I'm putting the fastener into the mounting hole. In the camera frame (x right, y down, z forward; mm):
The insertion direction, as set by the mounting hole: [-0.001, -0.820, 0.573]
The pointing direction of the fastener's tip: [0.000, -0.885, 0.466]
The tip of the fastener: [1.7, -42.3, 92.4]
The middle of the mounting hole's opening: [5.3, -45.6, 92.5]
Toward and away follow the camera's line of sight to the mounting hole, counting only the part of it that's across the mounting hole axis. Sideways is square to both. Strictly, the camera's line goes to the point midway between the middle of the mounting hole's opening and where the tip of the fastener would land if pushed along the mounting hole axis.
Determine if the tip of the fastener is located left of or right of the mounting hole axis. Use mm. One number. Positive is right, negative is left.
-3.7
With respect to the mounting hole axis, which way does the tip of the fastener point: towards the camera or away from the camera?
towards
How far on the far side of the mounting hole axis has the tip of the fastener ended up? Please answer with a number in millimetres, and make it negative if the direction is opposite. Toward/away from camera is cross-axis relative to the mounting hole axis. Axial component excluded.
1.6
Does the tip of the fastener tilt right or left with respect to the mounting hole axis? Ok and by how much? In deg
1° right
